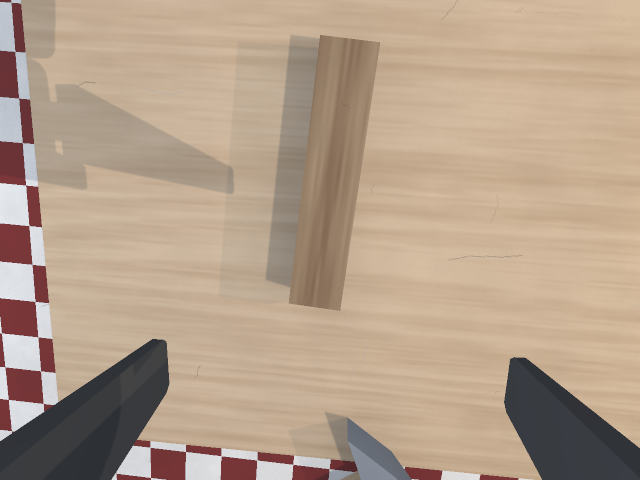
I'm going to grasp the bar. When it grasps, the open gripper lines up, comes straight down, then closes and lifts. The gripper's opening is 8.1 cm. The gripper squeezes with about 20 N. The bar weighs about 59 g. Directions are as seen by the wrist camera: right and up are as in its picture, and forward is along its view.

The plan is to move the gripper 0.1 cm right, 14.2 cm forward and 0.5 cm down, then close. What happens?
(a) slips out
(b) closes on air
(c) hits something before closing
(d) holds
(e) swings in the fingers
d

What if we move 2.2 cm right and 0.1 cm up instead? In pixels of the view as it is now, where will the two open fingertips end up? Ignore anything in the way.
(259, 360) and (602, 378)

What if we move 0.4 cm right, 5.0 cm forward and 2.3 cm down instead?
(231, 381) and (453, 393)
